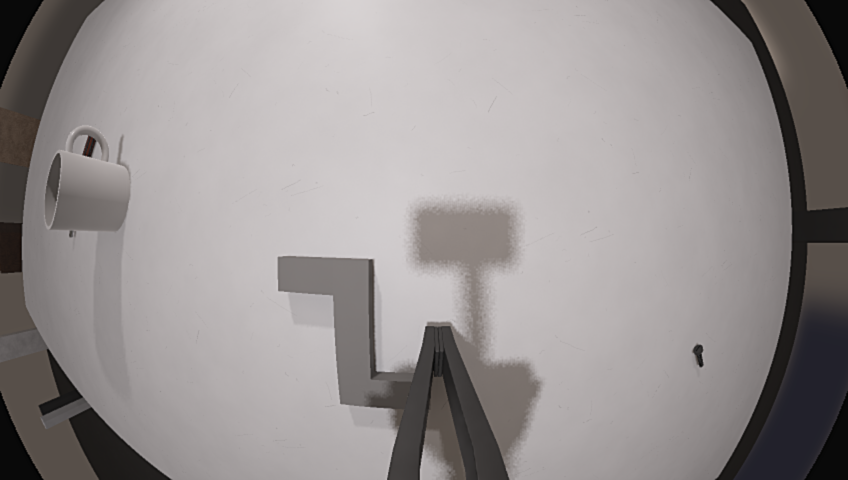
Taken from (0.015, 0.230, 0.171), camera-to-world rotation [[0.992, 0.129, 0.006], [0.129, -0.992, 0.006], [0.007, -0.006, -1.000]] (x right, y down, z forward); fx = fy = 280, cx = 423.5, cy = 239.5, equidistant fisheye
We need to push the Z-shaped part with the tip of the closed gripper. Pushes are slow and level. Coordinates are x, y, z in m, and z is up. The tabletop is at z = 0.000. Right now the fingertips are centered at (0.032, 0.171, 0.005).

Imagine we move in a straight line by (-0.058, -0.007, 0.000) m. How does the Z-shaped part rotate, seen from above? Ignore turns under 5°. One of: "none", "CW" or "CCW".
none

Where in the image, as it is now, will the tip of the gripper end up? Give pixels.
(344, 336)

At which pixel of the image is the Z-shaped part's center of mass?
(354, 336)
